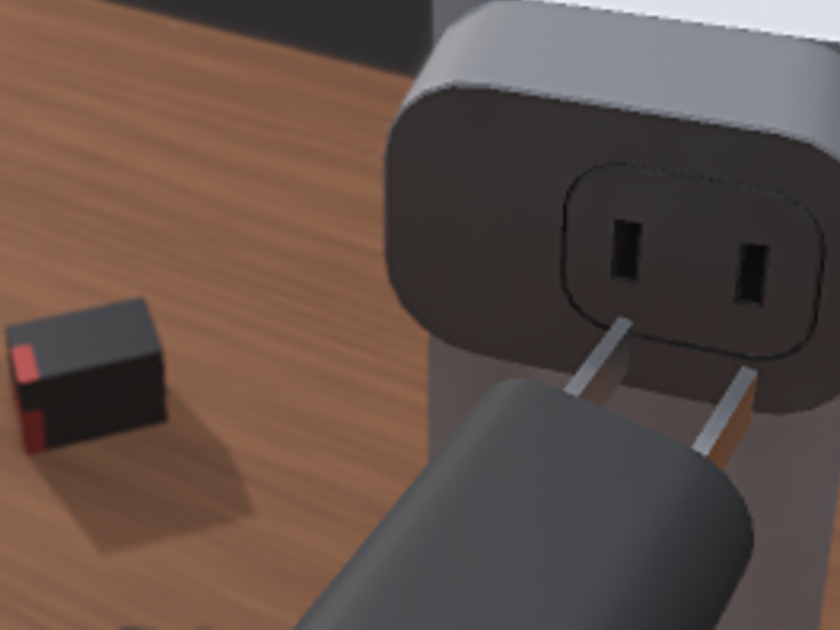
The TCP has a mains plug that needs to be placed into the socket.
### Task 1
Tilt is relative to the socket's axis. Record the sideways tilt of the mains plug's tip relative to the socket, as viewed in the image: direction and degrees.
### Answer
Right, 14°
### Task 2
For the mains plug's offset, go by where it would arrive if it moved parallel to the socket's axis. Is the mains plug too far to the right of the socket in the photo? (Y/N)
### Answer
Y
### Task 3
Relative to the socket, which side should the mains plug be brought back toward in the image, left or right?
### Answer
Left
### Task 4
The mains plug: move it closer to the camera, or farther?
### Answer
Closer
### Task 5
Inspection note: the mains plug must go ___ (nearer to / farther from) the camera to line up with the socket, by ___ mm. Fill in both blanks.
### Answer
Nearer to, 4.5 mm
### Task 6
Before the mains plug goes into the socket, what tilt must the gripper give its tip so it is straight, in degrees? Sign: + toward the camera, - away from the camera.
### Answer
-2°
